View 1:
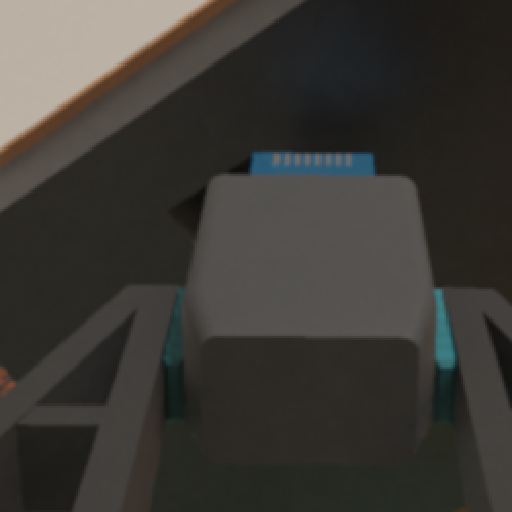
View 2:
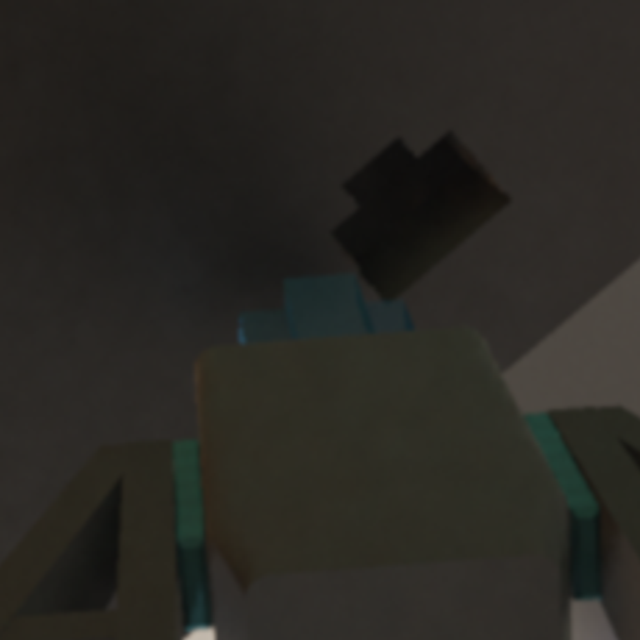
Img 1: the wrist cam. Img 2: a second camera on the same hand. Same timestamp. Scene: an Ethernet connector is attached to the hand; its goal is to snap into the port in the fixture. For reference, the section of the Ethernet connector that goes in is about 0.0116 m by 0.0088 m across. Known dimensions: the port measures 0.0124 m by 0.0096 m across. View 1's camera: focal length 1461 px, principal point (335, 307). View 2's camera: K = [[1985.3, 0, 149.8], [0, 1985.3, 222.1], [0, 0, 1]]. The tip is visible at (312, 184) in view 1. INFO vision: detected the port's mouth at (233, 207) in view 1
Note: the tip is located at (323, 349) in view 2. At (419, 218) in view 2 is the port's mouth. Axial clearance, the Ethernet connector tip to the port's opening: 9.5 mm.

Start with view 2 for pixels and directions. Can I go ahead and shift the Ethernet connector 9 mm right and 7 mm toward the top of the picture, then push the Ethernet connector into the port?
Not yet. Tilt the Ethernet connector's tail end 4 deg right and 2 deg toward the top of the picture, pivoting on its tip. Twist it 36 deg counterclockwise, as seen from its tail end. Then make that move, and guide it straight in.
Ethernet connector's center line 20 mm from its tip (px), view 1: (311, 258)
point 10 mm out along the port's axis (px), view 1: (220, 244)
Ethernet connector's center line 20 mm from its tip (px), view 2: (351, 452)
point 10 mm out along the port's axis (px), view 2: (448, 248)
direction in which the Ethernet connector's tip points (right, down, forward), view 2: [0.00, -0.26, 0.97]
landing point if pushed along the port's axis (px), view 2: (304, 314)
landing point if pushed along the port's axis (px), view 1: (319, 152)
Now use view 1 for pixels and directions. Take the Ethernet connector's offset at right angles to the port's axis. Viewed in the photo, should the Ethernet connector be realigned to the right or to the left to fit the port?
Left
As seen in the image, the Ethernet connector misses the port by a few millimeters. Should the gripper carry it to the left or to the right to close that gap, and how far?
To the left, 7 mm
